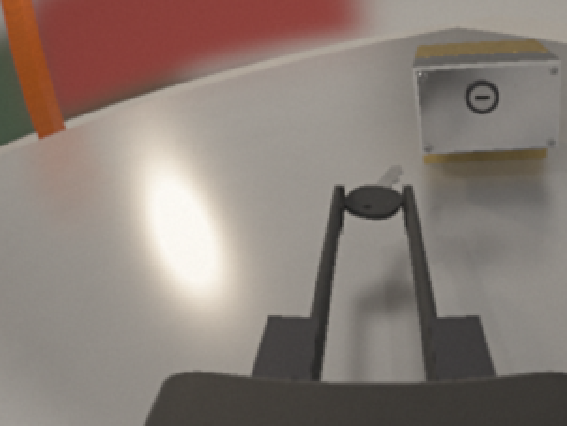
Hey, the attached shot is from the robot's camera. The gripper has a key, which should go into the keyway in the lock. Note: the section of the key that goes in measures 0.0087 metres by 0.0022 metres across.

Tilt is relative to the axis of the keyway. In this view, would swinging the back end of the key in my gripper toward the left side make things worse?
Yes
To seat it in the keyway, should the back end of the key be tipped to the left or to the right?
right
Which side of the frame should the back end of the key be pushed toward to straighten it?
Right
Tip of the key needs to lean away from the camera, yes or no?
No
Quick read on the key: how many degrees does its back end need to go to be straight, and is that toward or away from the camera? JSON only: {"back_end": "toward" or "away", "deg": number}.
{"back_end": "away", "deg": 3}
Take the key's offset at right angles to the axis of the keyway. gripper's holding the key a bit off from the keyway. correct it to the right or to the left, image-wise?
to the right
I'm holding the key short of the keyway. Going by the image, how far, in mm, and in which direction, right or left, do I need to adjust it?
48.3 mm, right
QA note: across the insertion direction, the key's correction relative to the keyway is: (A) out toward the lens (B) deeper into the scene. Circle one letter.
A
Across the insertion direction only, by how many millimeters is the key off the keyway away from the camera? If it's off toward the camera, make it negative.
+29.3 mm
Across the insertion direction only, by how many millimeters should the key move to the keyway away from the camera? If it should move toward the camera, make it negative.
-29.3 mm
